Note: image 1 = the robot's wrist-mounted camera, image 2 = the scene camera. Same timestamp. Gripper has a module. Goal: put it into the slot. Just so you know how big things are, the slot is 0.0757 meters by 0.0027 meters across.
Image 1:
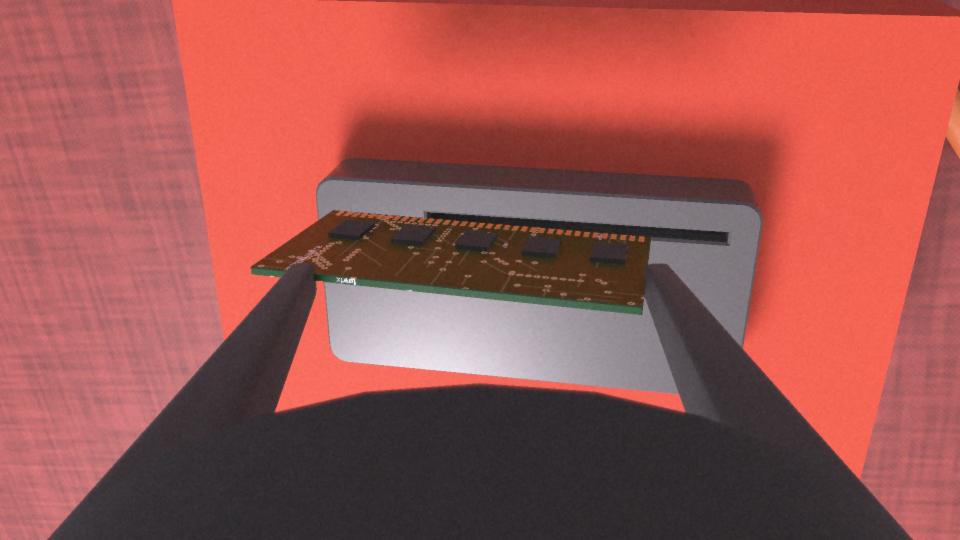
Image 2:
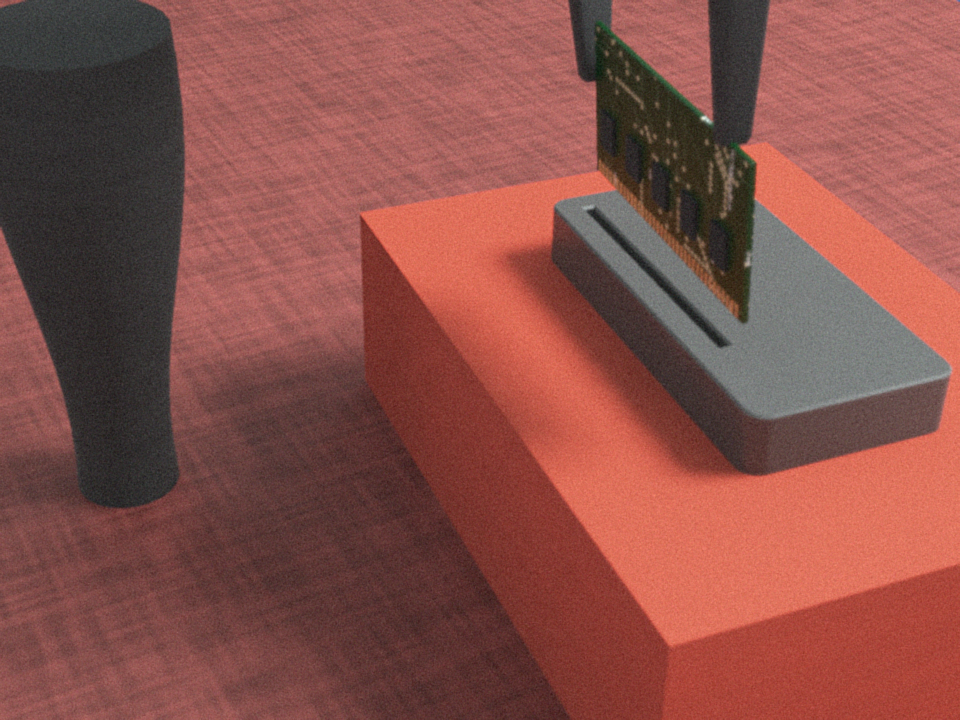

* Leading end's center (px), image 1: (485, 226)
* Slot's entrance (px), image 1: (573, 227)
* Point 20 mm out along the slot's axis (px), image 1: (566, 261)
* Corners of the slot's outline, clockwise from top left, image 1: (428, 213), (726, 233), (725, 243), (428, 222)
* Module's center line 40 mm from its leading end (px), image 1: (439, 286)
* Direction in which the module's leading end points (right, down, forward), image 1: [0.22, -0.33, 0.92]
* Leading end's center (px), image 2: (666, 240)
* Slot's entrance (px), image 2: (651, 271)
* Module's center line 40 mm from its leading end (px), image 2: (669, 92)
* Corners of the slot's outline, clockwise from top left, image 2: (585, 208), (594, 207), (728, 343), (718, 345)
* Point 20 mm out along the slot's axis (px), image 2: (657, 202)
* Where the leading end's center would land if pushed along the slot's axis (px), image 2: (660, 311)
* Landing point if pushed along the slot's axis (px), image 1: (499, 195)
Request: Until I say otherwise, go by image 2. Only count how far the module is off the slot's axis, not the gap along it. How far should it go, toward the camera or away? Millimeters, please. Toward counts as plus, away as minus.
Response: -20.0 mm
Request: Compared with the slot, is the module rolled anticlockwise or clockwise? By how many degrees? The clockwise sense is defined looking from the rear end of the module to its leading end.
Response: 0°
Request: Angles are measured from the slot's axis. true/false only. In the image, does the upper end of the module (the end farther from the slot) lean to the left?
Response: true
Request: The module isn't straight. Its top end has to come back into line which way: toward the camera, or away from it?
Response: away
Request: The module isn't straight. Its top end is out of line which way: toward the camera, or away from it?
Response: toward
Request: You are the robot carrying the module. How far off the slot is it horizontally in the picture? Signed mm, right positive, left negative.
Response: +3.1 mm
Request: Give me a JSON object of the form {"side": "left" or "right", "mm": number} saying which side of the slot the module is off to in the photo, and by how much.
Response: {"side": "right", "mm": 3.1}
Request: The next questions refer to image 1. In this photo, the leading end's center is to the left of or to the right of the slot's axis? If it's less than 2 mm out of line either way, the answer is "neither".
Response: Left
